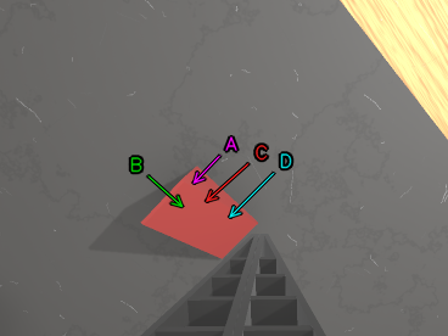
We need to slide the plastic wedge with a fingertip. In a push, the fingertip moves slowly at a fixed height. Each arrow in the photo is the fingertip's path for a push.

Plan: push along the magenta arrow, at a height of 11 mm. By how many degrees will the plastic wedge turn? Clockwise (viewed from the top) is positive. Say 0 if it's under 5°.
-21
